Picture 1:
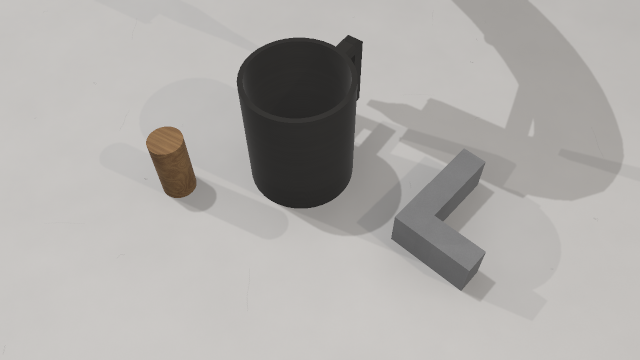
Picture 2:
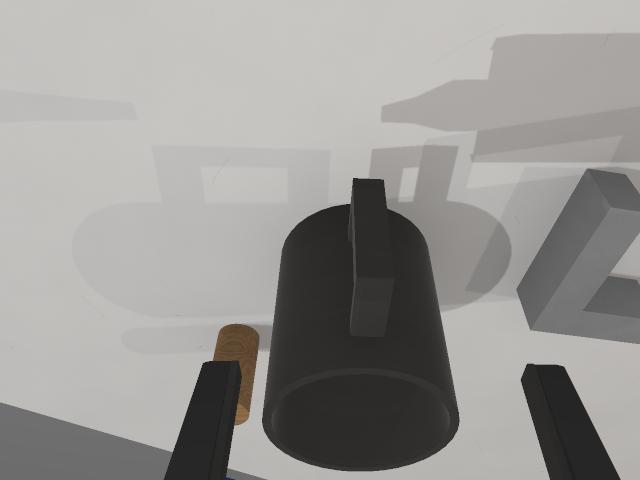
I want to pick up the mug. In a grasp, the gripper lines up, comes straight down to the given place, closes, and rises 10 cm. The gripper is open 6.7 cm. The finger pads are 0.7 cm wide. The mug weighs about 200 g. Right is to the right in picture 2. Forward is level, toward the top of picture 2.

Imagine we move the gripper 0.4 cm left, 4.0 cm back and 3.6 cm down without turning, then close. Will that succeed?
No.

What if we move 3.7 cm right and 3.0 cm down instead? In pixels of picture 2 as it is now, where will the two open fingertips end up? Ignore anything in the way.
[385, 281] and [629, 283]

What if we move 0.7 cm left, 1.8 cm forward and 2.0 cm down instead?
[217, 255] and [492, 256]
